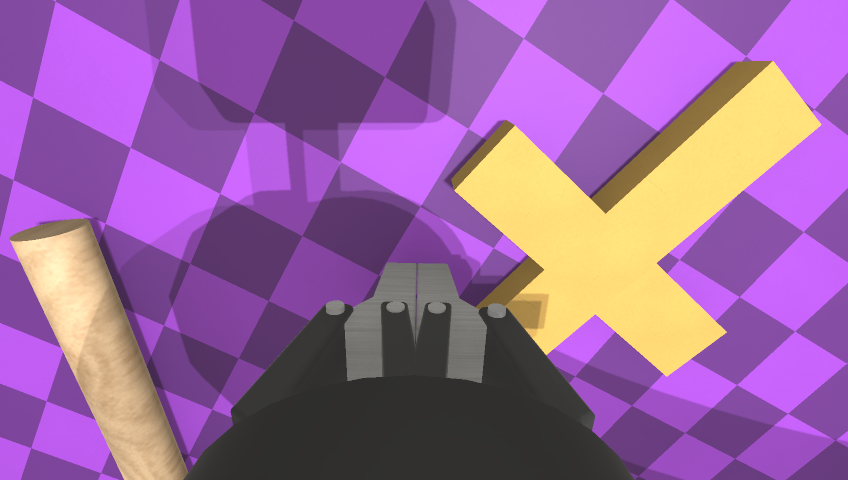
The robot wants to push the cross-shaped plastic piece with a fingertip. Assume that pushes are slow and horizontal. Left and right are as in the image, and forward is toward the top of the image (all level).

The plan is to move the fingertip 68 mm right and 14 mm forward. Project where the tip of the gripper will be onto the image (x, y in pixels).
(631, 247)

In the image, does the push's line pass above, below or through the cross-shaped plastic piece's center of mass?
Through it

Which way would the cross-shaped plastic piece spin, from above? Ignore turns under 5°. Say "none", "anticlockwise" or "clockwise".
none

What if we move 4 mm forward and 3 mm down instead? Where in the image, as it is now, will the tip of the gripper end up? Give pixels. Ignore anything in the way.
(416, 274)
